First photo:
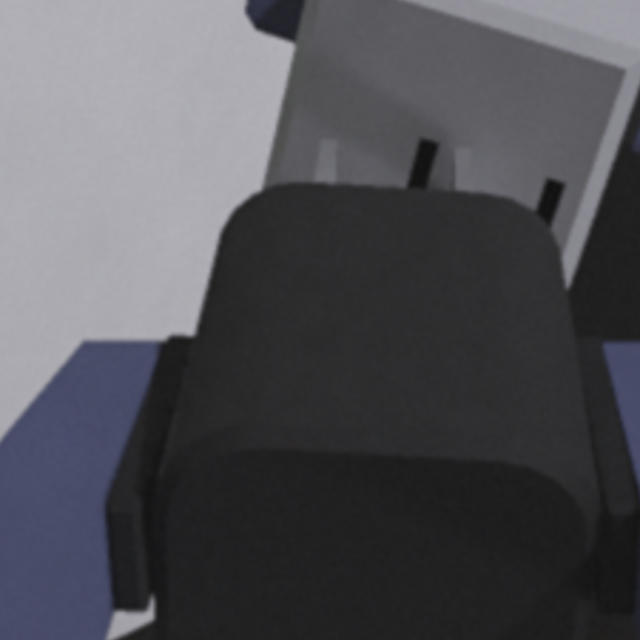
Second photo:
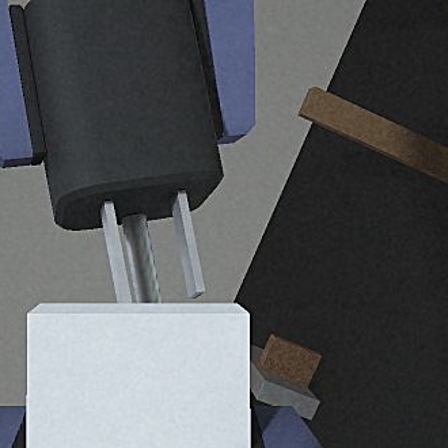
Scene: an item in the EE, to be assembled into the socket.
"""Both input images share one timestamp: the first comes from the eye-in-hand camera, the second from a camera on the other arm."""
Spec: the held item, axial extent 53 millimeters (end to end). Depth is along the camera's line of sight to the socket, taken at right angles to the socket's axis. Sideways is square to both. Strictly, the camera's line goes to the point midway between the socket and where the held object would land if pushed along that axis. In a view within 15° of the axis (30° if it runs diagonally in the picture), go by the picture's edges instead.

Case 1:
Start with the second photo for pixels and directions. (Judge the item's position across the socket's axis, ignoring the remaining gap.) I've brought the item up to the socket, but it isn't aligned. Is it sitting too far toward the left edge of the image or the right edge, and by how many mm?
The right edge, 7.8 mm
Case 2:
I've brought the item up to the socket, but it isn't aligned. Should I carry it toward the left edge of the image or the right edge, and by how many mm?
The left edge, 7.8 mm
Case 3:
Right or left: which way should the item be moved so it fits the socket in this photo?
left
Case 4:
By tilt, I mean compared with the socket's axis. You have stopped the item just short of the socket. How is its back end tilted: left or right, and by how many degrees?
Left, 10.9°
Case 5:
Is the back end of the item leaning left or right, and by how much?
Left, 10.9°
